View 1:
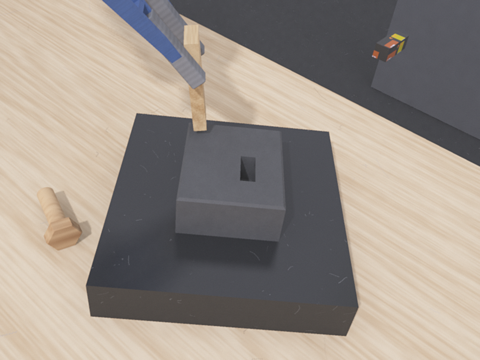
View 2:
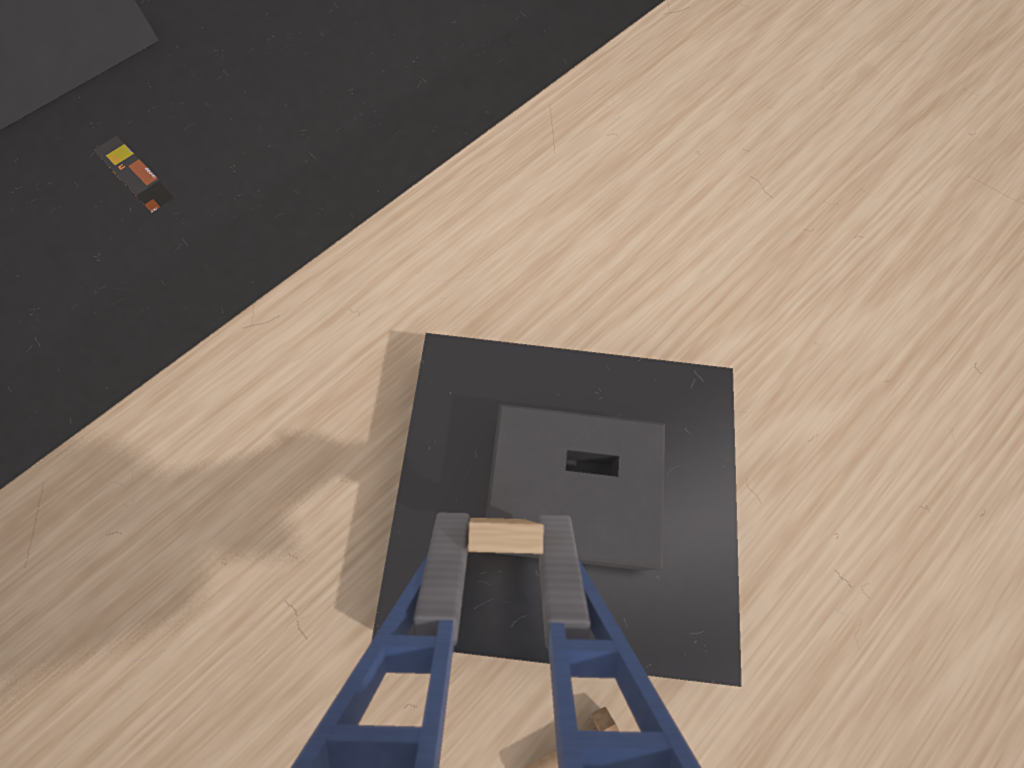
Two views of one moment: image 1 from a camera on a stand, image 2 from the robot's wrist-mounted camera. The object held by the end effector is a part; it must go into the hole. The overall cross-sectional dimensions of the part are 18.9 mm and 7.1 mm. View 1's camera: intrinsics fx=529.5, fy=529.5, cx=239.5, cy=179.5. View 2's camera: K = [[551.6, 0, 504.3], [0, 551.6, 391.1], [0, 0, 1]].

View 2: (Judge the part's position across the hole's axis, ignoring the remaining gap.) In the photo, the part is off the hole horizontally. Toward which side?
The left side
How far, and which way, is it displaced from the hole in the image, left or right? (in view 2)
36 mm left
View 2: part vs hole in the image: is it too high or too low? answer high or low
low
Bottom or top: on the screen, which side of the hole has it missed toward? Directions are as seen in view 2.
bottom
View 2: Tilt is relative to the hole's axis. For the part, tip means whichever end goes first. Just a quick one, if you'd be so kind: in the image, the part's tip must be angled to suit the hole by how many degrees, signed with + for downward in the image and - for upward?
+7.6°
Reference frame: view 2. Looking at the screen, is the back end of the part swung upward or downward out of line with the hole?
downward
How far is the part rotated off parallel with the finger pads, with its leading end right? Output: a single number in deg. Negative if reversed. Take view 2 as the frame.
-3.0
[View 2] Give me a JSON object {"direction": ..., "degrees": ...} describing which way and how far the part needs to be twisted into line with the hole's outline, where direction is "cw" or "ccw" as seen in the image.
{"direction": "cw", "degrees": 5.0}
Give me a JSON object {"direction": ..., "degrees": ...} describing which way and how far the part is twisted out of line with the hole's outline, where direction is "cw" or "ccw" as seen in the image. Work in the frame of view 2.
{"direction": "ccw", "degrees": 5.0}
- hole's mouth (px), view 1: (247, 168)
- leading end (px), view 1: (200, 120)
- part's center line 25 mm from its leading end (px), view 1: (196, 83)
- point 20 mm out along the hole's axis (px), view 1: (252, 138)
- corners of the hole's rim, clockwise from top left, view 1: (240, 156), (255, 157), (255, 181), (240, 180)
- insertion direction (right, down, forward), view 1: [-0.10, 0.74, 0.67]
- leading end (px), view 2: (497, 528)
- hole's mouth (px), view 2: (592, 463)
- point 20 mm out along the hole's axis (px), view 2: (603, 451)
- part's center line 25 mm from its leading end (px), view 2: (500, 532)
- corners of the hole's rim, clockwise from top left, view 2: (566, 449), (619, 455), (618, 477), (565, 470)
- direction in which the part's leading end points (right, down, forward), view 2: [-0.06, 0.20, 0.98]
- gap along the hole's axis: 5 mm
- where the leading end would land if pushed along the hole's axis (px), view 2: (496, 530)
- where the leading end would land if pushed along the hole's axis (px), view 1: (199, 126)
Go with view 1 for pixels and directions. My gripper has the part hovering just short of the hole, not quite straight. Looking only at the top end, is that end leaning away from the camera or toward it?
Toward the camera.
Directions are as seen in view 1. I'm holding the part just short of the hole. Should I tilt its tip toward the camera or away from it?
Toward the camera.
